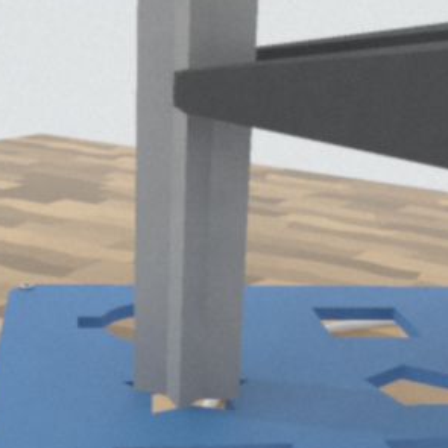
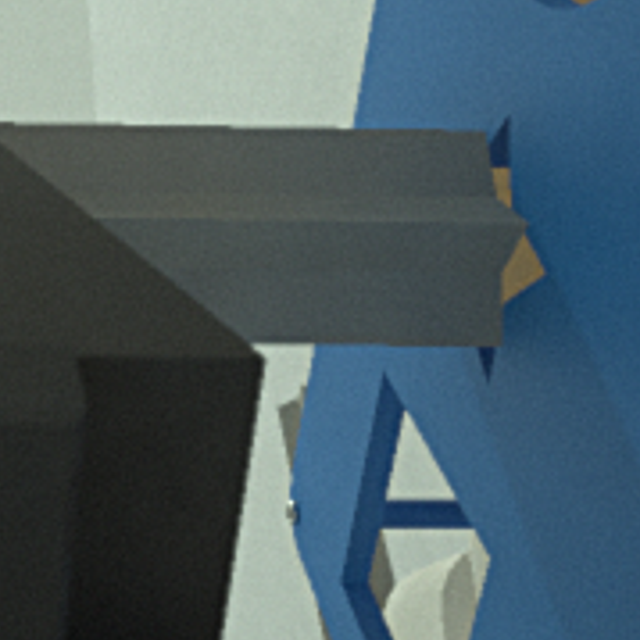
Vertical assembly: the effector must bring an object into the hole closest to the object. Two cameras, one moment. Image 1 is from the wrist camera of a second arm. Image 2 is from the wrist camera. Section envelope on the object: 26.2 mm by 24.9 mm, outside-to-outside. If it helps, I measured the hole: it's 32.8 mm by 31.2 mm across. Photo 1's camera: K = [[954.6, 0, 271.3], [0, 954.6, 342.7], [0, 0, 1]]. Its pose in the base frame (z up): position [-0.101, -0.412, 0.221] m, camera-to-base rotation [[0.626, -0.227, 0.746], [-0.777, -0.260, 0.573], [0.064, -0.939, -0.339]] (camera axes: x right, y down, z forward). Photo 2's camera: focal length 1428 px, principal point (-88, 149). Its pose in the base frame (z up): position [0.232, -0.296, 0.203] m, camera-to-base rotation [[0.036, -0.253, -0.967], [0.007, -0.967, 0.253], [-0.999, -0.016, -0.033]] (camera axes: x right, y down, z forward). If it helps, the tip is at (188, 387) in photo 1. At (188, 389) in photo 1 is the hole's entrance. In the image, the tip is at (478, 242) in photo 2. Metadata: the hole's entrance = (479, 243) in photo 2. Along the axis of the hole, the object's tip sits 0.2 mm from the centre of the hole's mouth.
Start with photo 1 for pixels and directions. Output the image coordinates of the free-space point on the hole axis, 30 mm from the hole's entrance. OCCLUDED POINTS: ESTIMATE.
(192, 273)

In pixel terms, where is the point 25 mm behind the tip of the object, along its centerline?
(191, 292)

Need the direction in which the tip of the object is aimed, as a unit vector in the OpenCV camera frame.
[-0.06, 0.94, 0.34]

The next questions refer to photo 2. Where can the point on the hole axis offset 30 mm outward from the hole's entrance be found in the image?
(236, 239)

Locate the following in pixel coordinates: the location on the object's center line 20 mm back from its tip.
(316, 240)

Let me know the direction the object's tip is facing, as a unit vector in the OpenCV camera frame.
[1.00, 0.02, 0.03]

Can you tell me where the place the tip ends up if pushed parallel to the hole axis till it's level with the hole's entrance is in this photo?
(480, 242)

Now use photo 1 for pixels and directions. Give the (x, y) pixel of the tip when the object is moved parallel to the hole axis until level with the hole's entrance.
(188, 388)

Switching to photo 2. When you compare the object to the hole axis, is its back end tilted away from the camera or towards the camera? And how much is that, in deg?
0°

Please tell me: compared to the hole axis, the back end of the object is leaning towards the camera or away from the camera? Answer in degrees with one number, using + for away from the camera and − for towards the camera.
0

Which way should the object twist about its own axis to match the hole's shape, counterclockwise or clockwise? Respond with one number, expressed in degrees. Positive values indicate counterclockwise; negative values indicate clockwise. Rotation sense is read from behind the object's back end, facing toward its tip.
-20

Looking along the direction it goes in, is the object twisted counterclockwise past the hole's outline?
Yes.

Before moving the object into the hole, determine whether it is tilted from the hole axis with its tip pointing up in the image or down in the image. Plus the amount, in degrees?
0°

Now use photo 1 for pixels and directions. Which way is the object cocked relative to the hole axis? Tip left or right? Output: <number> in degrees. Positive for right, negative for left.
0
